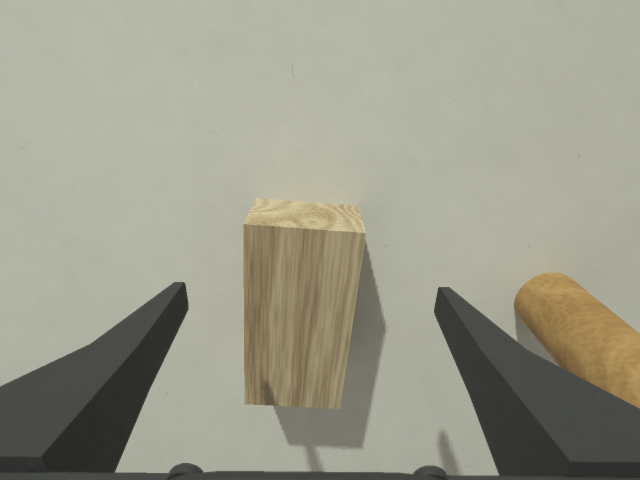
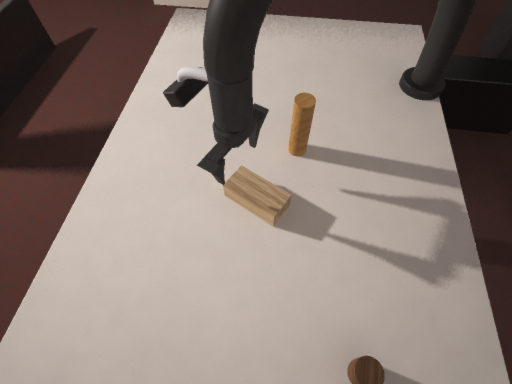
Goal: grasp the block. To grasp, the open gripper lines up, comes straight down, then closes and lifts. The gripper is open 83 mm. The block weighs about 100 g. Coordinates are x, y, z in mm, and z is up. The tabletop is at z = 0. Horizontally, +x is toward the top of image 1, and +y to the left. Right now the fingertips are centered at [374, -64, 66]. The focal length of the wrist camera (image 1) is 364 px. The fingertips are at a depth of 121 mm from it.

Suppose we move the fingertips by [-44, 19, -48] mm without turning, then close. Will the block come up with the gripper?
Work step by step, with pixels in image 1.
Open fingertips: [192, 315] and [358, 317]
Their height above the table: 18 mm
Way in: clear.
The fingers overlap it by 15 mm from their tips.
Width at the pads: 49 mm
Once gripped, the pads press on it head-on.
Weight: about 100 g
Center of mass: [299, 307], 4 mm horizontally from the middle of where it's gripped
The pads can hold that.
Answer: Yes

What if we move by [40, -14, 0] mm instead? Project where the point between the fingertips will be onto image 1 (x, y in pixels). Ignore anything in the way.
[360, 180]

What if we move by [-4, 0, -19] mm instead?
[313, 278]
